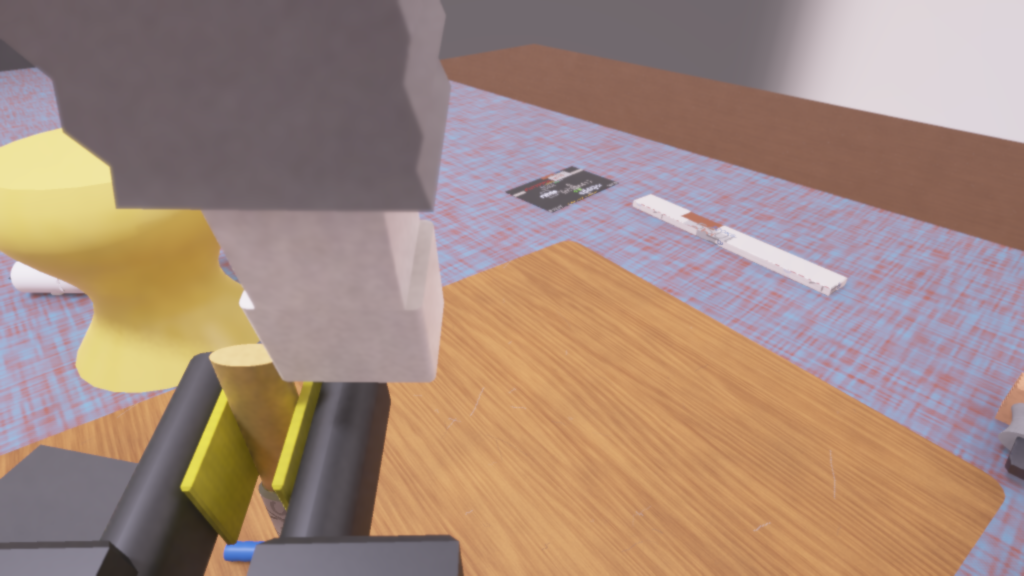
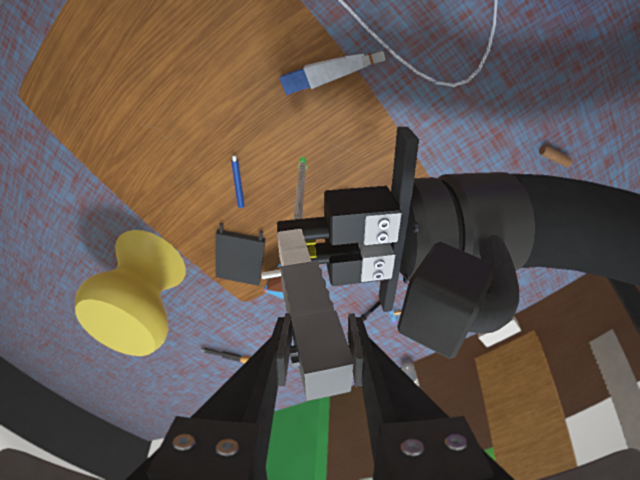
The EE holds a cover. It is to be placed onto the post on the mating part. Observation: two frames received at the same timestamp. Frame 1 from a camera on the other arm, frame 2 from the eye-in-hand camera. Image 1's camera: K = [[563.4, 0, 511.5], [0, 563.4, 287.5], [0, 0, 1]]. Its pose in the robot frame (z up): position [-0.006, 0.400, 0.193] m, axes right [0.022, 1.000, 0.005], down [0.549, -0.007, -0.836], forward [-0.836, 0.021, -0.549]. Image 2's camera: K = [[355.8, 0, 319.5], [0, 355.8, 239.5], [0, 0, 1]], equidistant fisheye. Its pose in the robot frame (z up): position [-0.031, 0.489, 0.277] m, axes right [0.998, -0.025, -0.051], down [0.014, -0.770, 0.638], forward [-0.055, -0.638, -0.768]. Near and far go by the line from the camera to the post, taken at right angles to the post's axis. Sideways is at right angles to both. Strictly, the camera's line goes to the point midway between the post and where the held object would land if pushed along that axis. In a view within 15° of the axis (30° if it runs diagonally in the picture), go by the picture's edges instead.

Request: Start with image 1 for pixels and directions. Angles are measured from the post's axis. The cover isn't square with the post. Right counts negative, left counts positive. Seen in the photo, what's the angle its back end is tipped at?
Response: 6°

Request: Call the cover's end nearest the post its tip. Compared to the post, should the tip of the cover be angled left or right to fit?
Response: Left.

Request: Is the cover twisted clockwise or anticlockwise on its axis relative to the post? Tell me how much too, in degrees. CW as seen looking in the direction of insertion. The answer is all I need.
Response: Clockwise, 1°

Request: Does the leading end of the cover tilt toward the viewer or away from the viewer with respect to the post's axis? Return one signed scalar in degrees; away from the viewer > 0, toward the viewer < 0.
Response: 12

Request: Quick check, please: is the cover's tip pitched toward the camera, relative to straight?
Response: No

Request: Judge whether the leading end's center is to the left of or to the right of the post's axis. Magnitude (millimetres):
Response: Right, 11.7 mm
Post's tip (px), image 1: (247, 354)
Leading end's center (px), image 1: (367, 338)
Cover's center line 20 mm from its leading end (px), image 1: (319, 187)
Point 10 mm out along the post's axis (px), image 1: (218, 276)
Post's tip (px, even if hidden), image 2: (294, 261)
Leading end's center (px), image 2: (290, 243)
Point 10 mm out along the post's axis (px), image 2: (293, 276)
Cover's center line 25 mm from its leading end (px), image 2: (300, 282)
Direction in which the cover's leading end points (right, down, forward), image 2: [-0.23, -0.62, 0.75]
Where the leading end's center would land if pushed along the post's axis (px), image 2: (290, 241)
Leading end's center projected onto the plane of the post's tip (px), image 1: (369, 348)
